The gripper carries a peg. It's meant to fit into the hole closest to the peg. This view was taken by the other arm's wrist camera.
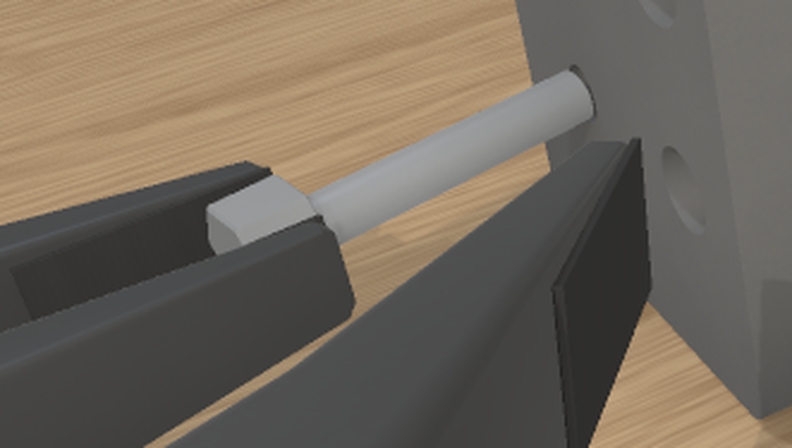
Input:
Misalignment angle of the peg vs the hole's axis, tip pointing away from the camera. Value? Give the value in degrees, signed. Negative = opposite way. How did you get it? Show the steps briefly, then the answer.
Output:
If it were straight, the peg would be seen about 74° from end-on
It's seen about 65° from end-on
Its rear end leans 74 - 65 = 9° toward the camera, so its tip points away from the camera
Answer: 9

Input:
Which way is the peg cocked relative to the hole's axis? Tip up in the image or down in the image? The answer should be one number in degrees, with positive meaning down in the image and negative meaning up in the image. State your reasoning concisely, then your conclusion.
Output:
Tip at (576, 95)
30 mm back along its center line: (424, 170)
If it were straight, that would be at (406, 151)
The difference has a component of 23.3 px down in the image
At about 6.23 px/mm, that's 23.3 / 6.23 = 3.7 mm
Its rear end leans asin(3.7 / 30) = 7° that way, so its tip points up in the image
Answer: -7

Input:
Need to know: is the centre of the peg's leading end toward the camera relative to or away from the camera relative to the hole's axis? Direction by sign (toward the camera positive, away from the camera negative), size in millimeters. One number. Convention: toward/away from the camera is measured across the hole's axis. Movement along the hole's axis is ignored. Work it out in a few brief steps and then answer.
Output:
Tip at (576, 95), hole at (583, 93)
Gap along the axis ≈ 1.1 mm
Pushed straight in, it lands at (582, 93)
Its miss has a component of 0.1 px away from the camera
Scale that way ≈ 1.67 px/mm
Offset = 0.1 / 1.67 = 0.1 mm
Answer: -0.1
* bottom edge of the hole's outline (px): (593, 123)
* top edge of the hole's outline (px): (572, 64)
